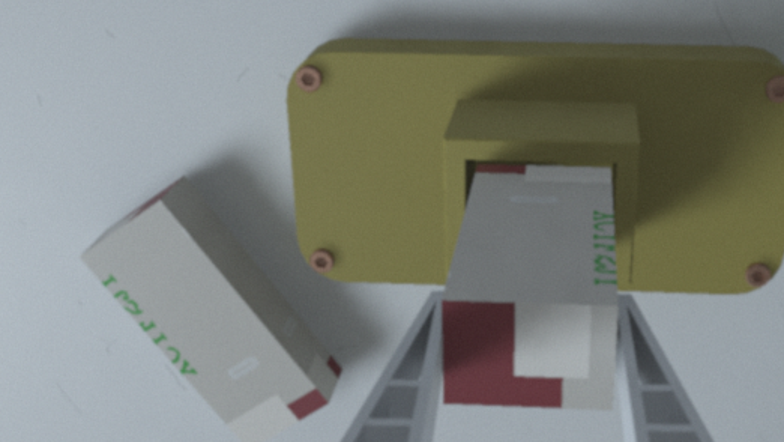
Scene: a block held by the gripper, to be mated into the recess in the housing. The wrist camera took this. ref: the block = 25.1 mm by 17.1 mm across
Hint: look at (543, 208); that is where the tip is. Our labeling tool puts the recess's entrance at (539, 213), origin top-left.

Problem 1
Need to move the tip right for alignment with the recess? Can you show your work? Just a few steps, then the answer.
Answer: Tip at (543, 208), recess at (539, 213)
Gap along the axis ≈ 1.4 mm
Pushed straight in, it lands at (543, 205)
Its miss has a component of 3.1 px right
Scale that way ≈ 5.16 px/mm
Offset = 3.1 / 5.16 = 0.6 mm
Final answer: no
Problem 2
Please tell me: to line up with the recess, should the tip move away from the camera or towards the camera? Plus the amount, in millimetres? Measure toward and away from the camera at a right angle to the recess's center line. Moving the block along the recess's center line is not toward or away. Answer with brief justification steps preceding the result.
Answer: Tip at (543, 208), recess at (539, 213)
Gap along the axis ≈ 1.4 mm
Pushed straight in, it lands at (543, 205)
Its miss has a component of 7.6 px towards the camera
Scale that way ≈ 4.87 px/mm
Offset = 7.6 / 4.87 = 1.6 mm
Final answer: away, 1.6 mm
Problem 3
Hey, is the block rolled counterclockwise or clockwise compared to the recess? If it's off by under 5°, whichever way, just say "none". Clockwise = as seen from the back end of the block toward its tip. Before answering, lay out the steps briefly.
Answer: Across its tip, its midline runs from (478, 206) to (608, 210)
Matched to the recess, that would run from (478, 206) to (608, 210)
So it's rolled about 0°
Final answer: none
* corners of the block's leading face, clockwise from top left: (477, 164), (610, 167), (606, 251), (478, 247)
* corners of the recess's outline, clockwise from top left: (464, 159), (617, 163), (611, 265), (465, 260)
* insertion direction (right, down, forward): [0.07, -0.45, 0.89]
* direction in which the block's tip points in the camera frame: [0.07, -0.45, 0.89]
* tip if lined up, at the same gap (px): (539, 215)
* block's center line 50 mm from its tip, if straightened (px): (531, 323)
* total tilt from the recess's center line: 0°
